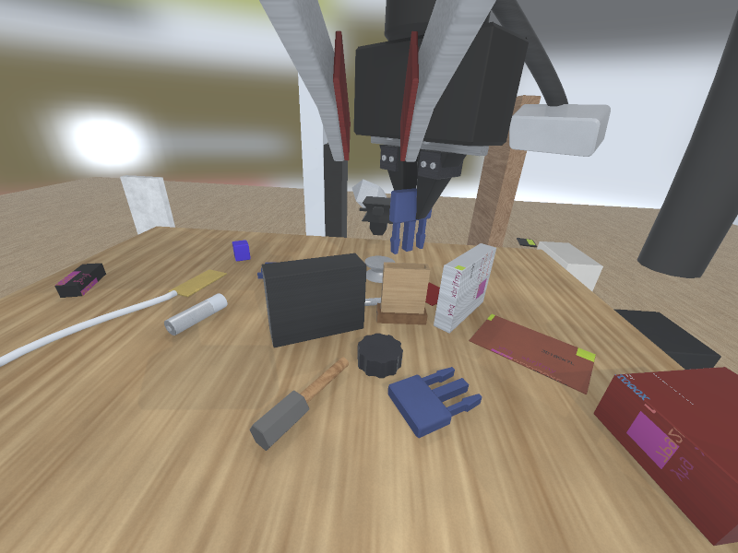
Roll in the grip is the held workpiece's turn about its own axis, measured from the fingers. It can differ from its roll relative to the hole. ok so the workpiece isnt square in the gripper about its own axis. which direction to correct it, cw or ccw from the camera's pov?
ccw
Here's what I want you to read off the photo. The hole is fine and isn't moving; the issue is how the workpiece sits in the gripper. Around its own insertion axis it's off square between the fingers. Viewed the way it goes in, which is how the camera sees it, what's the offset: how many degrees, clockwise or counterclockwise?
13 degrees clockwise
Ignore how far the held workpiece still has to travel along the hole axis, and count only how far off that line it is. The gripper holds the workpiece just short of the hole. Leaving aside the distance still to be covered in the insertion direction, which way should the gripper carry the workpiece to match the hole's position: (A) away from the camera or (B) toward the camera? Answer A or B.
B
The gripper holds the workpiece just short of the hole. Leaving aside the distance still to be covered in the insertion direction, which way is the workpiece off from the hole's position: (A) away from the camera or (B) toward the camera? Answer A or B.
A
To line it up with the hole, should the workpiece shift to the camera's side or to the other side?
the camera's side
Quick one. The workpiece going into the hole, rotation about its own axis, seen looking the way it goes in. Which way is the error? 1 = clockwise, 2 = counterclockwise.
2
